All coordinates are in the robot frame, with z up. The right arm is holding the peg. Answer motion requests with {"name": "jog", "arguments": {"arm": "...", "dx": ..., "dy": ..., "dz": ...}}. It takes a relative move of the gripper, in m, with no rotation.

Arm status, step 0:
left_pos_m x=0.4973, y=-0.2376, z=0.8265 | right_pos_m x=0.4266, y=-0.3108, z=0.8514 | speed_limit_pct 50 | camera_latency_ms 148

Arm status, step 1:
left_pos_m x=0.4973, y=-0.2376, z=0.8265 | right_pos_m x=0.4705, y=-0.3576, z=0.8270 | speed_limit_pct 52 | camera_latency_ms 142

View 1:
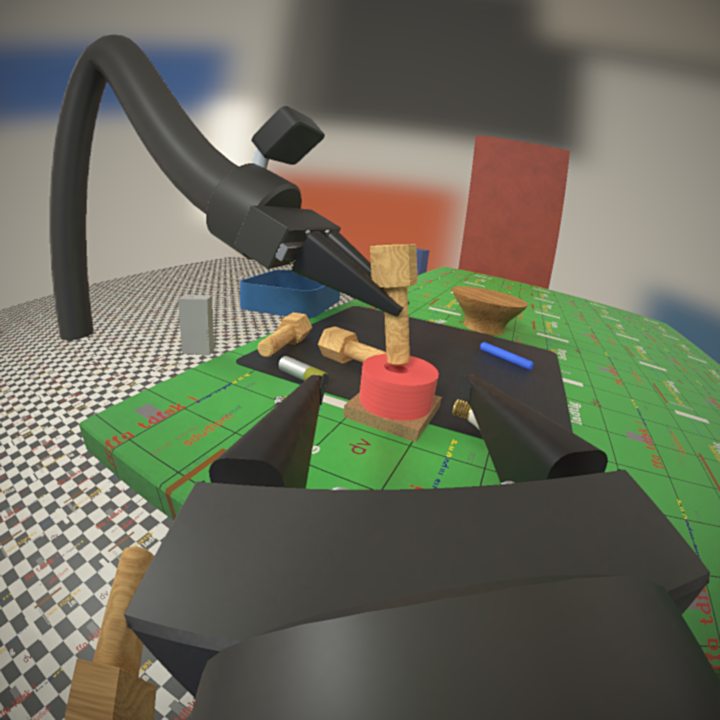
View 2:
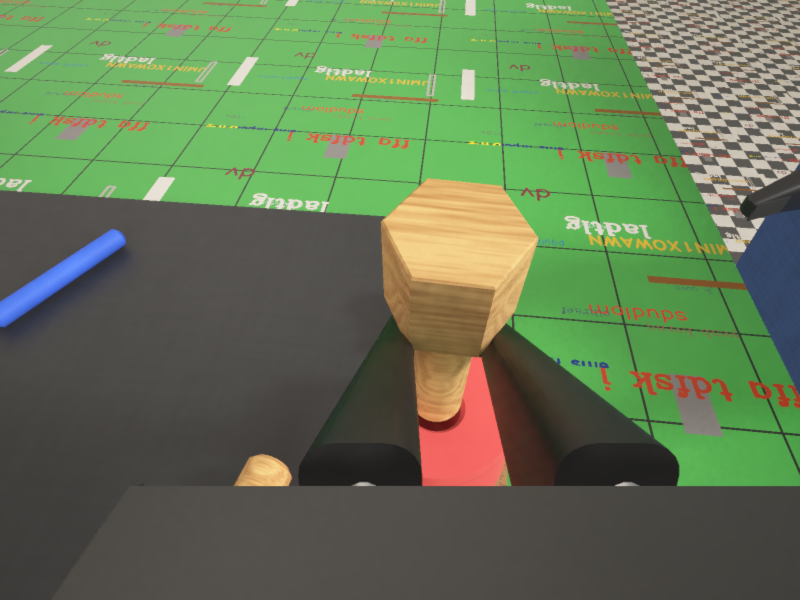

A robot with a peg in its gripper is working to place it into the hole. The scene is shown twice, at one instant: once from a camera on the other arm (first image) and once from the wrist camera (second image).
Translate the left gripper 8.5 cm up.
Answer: {"name": "jog", "arguments": {"arm": "left", "dx": 0.0000, "dy": 0.0000, "dz": 0.0850}}
